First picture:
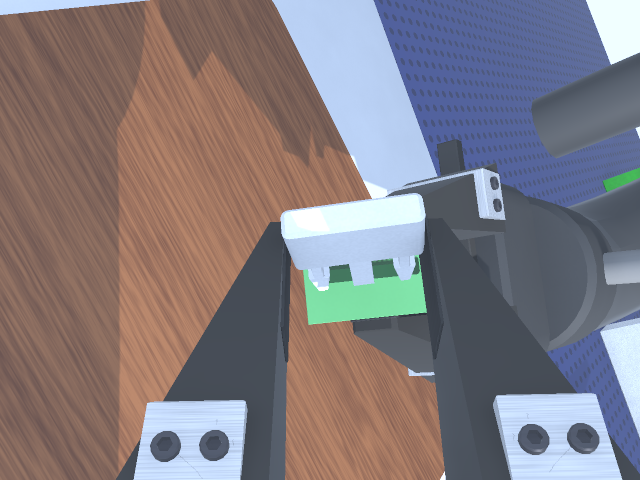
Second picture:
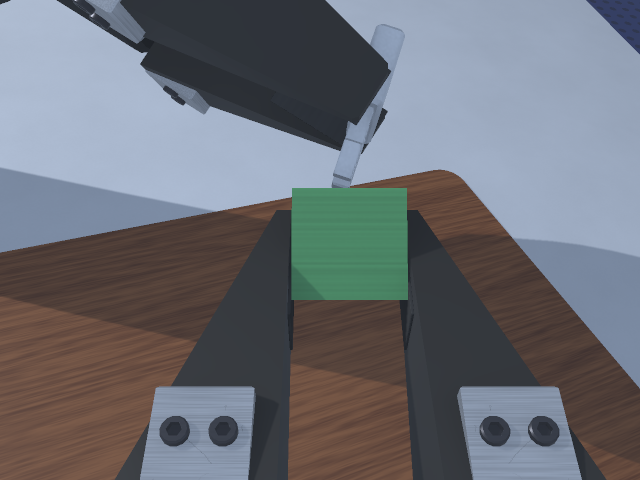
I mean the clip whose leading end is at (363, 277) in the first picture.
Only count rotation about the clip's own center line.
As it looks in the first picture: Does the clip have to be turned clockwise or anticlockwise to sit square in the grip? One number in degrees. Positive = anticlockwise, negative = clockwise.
-4
